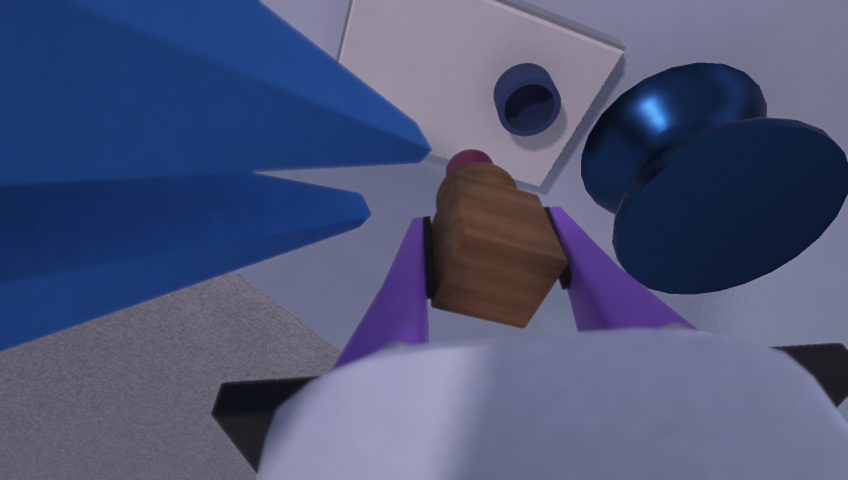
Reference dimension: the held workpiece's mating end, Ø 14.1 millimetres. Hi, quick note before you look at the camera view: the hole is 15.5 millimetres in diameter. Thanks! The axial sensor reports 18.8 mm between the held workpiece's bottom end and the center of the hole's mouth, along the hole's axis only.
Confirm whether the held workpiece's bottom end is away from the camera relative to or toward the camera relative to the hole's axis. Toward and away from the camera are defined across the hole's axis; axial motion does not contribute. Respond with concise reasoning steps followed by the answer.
Tip at (469, 170), hole at (529, 108)
Gap along the axis ≈ 18.8 mm
Pushed straight in, it lands at (464, 138)
Its miss has a component of 8.7 px away from the camera
Scale that way ≈ 2.83 px/mm
Offset = 8.7 / 2.83 = 3.1 mm
Answer: Away

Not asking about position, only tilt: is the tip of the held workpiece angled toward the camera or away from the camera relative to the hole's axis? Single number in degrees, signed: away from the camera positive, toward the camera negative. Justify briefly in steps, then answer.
Tip at (469, 170)
50 mm back along its center line: (497, 284)
If it were straight, that would be at (490, 301)
The difference has a component of 14.1 px toward the camera
At about 3.24 px/mm, that's 14.1 / 3.24 = 4.4 mm
Its tail end leans asin(4.4 / 50) = 5° that way, so its tip points away from the camera
Answer: 5

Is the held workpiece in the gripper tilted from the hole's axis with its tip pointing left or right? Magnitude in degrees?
3 degrees left

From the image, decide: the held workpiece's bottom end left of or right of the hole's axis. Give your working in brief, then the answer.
Tip at (469, 170), hole at (529, 108)
Gap along the axis ≈ 18.8 mm
Pushed straight in, it lands at (464, 138)
Its miss has a component of 70.5 px left
Scale that way ≈ 3.26 px/mm
Offset = 70.5 / 3.26 = 21.6 mm
Answer: Left
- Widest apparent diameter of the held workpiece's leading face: 46 px
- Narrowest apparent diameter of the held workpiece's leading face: 40 px
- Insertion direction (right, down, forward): [-0.02, -0.66, 0.75]
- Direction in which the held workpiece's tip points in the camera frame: [-0.04, -0.59, 0.81]
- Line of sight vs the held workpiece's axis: 28 degrees
